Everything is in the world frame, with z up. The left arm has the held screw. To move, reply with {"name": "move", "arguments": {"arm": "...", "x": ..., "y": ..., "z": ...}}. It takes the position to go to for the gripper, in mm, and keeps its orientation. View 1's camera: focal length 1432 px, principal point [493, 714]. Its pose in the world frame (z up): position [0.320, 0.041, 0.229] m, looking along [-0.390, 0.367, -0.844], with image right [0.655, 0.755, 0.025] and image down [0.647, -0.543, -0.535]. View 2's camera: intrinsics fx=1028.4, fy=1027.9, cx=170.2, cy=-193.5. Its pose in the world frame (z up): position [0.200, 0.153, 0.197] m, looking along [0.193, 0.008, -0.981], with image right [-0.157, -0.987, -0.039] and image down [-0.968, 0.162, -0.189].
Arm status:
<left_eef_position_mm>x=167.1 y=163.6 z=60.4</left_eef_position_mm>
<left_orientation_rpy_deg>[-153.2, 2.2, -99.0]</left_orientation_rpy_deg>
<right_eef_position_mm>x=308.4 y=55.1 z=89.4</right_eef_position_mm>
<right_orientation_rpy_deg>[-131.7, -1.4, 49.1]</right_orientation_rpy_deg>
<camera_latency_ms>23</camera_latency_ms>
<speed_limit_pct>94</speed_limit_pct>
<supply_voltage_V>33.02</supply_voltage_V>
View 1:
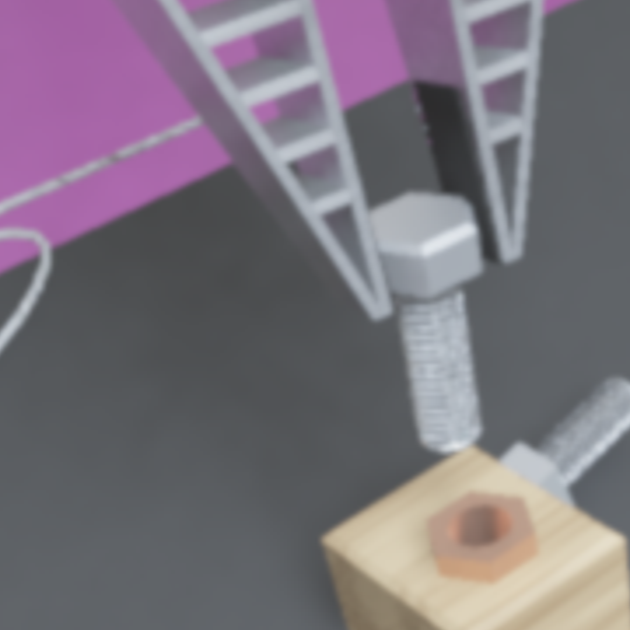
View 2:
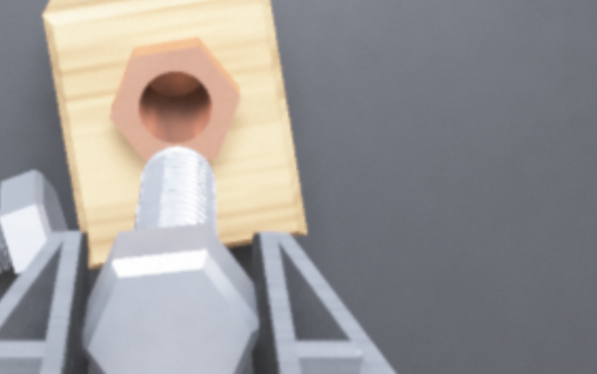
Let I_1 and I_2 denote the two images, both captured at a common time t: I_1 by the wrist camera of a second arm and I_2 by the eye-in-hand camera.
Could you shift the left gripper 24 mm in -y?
{"name": "move", "arguments": {"arm": "left", "x": 167.1, "y": 139.6, "z": 60.4}}

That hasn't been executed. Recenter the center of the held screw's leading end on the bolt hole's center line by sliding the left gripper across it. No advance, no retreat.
{"name": "move", "arguments": {"arm": "left", "x": 172.1, "y": 163.1, "z": 61.7}}
